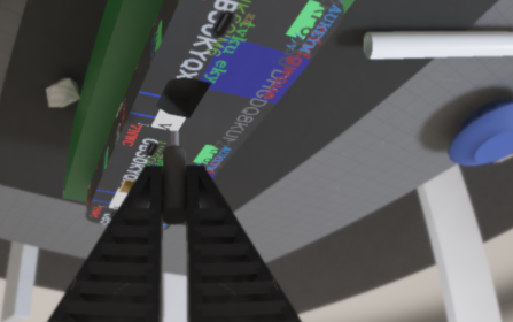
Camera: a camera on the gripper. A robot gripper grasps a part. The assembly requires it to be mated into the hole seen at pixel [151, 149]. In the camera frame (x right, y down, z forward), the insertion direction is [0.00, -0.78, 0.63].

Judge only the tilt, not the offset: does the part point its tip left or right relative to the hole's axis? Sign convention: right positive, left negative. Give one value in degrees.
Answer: 0
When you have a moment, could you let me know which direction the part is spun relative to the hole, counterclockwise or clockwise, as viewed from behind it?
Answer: Counterclockwise
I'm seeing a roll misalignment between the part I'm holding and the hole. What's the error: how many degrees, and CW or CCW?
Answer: 19° CCW
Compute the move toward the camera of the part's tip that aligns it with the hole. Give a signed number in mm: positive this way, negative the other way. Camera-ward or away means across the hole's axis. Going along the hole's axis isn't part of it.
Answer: -24.4
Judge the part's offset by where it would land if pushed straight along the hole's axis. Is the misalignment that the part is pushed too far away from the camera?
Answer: No
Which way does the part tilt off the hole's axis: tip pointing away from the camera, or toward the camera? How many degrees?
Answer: 0°
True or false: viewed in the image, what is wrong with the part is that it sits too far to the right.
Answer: True
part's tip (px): x=174, y=137
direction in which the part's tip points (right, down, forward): [0.00, -0.78, 0.63]
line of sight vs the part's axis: 57°
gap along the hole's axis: 10.4 mm
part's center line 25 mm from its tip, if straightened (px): x=174, y=209
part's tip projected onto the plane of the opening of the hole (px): x=174, y=110
